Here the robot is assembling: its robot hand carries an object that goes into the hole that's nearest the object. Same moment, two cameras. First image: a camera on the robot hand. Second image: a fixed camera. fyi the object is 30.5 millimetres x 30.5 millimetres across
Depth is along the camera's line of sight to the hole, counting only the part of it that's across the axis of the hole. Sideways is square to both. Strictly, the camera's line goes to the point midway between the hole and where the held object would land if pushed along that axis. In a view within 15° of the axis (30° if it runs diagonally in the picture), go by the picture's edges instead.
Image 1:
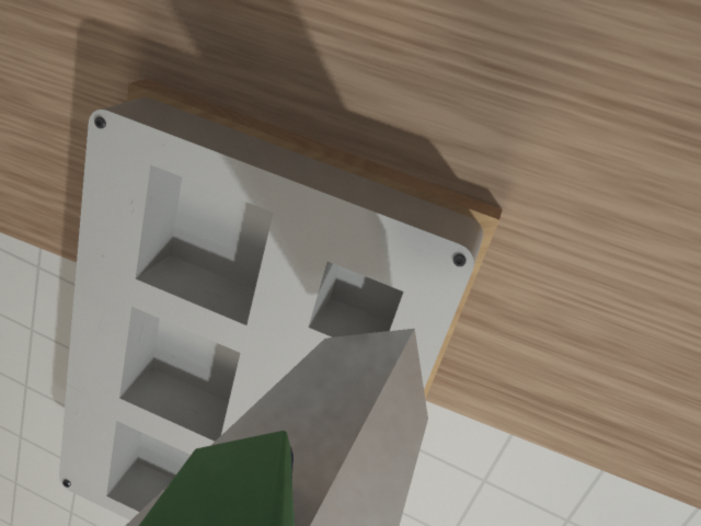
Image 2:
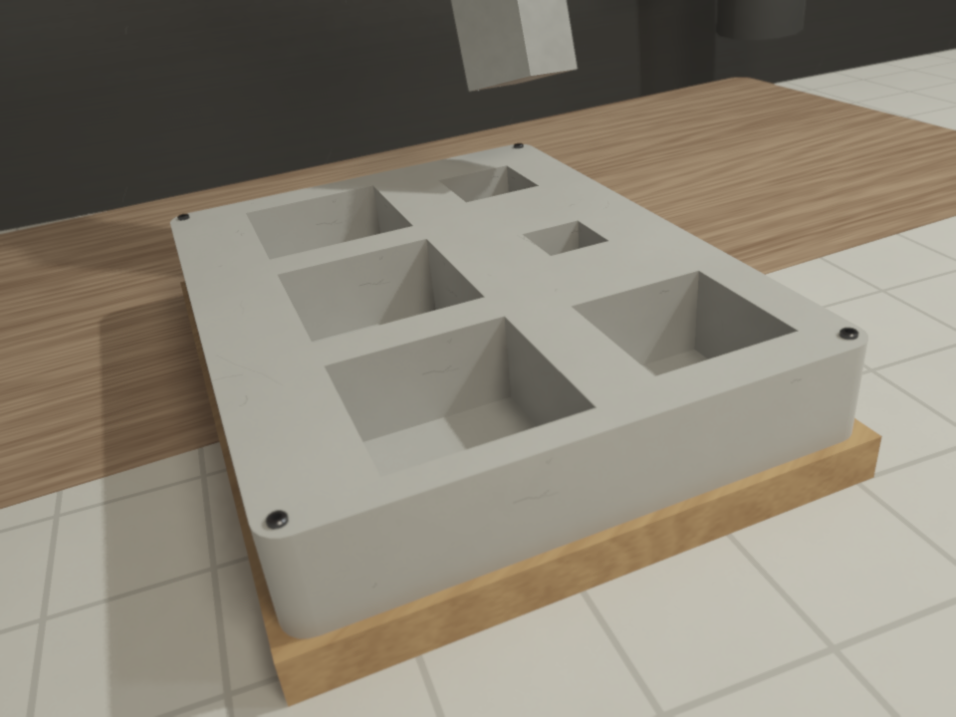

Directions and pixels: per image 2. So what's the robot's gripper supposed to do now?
Swing the object's tail end 7° right and 15° closer to the camera, pivoting on its tip. Roll it 29° clockwise, as seen from its tail end. Move the object 17.0 mm left and 8.7 mm closer to the camera. Then push it straight in.
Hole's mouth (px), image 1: (354, 310)
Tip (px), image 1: (376, 378)
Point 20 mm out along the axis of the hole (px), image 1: (338, 334)
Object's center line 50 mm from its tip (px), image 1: (342, 434)
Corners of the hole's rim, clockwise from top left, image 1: (327, 261), (403, 291), (380, 357), (308, 327)
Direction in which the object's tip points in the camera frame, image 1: [0.21, -0.12, 0.97]
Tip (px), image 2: (523, 80)
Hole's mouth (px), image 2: (487, 183)
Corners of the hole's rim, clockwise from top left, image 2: (438, 180), (506, 165), (539, 185), (466, 202)
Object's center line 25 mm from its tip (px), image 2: (511, 12)
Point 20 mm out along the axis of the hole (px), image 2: (483, 134)
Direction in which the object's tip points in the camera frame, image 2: [0.20, 0.94, 0.26]
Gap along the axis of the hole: 37.3 mm
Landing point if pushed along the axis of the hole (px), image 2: (528, 172)
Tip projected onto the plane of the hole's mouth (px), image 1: (401, 325)
